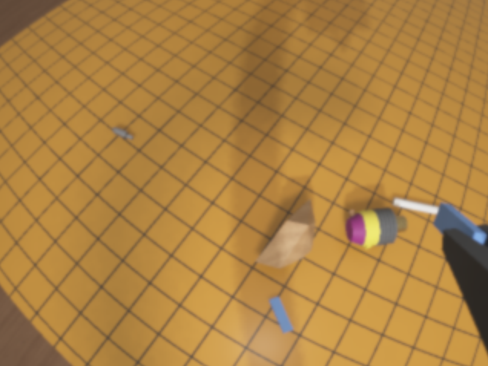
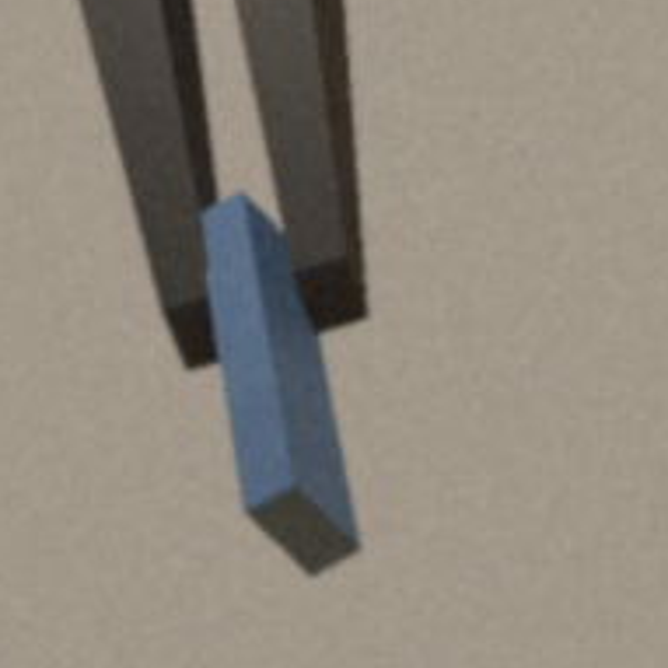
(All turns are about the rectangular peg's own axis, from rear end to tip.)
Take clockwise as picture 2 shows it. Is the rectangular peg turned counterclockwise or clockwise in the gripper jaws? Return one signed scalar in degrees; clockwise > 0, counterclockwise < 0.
-18.3
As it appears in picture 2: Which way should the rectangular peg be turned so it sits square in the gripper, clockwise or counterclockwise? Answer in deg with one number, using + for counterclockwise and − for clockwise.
-18.3
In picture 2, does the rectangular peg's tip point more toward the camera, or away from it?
Toward
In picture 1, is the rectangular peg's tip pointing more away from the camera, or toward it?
Away
